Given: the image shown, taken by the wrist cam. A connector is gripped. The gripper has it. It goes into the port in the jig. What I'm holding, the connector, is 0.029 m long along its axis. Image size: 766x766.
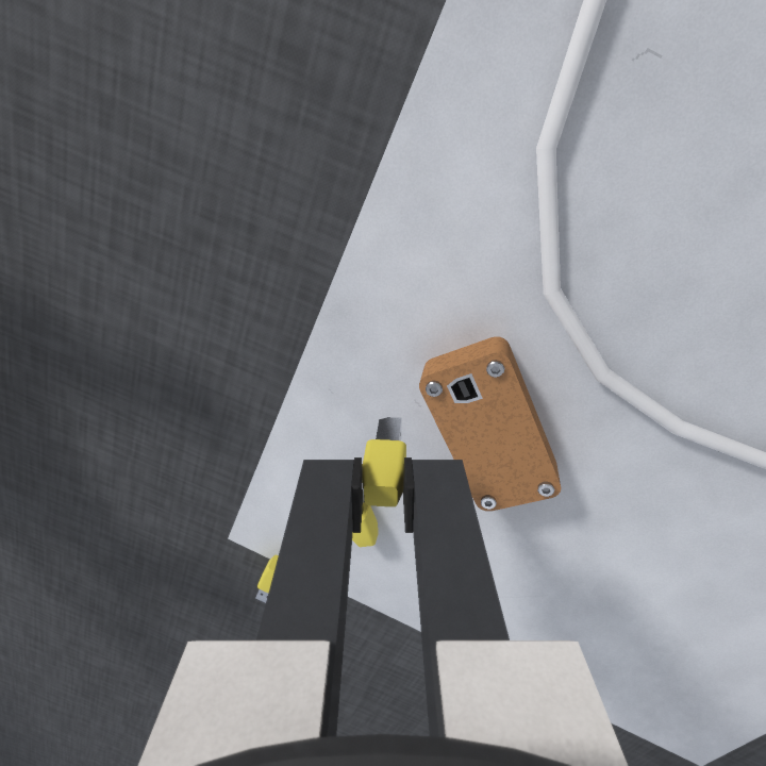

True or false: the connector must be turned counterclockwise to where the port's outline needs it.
True
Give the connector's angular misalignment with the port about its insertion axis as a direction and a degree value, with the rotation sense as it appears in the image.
clockwise 25.8 deg
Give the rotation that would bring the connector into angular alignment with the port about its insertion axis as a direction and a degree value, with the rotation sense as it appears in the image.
anticlockwise 25.8 deg
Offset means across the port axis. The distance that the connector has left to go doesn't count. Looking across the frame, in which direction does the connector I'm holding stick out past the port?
To the left.
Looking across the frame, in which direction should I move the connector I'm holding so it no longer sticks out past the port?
To the right.
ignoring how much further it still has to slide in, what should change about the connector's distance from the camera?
make it closer
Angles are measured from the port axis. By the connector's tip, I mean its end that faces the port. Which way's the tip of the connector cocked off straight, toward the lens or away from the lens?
Toward
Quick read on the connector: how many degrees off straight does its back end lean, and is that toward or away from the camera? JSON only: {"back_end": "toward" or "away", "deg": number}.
{"back_end": "away", "deg": 8.4}
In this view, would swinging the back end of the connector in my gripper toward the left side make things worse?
No
